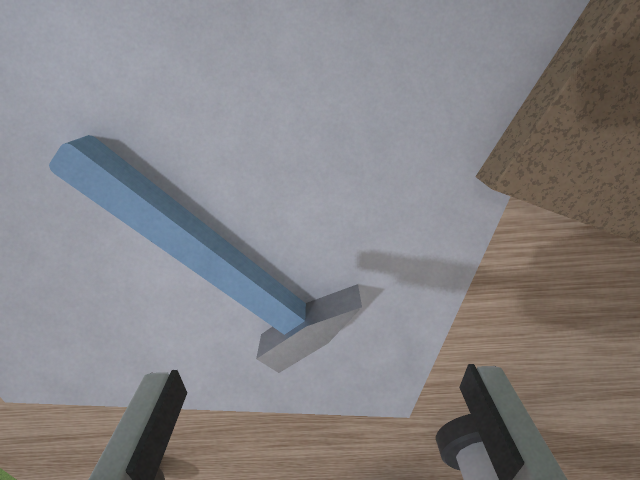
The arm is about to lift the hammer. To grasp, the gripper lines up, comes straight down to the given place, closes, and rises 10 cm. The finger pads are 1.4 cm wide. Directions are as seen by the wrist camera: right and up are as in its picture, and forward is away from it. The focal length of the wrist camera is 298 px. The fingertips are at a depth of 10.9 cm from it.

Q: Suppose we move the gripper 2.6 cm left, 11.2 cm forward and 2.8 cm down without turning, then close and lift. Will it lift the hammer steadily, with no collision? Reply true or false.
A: true

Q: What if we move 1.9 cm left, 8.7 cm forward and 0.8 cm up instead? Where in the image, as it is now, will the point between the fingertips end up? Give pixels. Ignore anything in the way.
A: (292, 305)

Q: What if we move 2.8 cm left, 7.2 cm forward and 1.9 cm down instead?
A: (275, 354)
